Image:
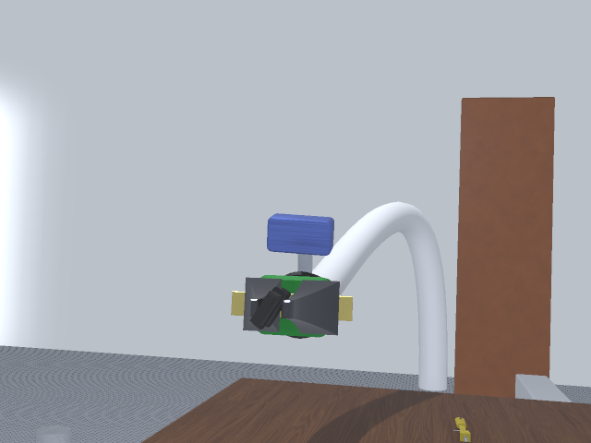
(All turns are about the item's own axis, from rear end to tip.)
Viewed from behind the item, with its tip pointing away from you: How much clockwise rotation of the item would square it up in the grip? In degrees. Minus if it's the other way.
+31
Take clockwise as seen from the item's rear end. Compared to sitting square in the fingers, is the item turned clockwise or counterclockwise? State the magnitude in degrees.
31° counterclockwise
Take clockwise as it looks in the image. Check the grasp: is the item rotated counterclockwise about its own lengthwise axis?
No
